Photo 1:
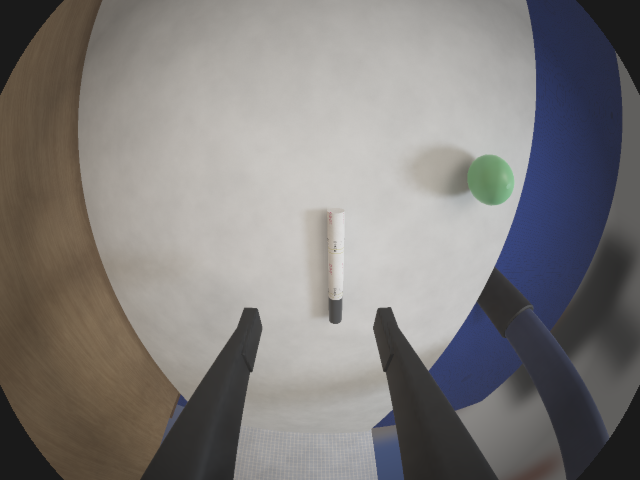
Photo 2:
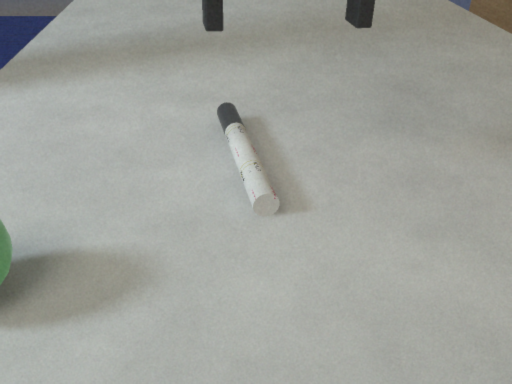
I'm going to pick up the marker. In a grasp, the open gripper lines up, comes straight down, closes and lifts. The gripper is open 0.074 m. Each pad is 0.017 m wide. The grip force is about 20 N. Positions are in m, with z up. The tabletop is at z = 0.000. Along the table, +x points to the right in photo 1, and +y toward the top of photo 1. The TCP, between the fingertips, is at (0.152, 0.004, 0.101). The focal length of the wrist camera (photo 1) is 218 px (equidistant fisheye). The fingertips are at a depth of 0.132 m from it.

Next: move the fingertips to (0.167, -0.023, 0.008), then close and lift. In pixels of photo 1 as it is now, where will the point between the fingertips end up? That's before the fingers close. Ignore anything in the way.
(331, 272)

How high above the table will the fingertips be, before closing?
0.008 m

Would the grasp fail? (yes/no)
no
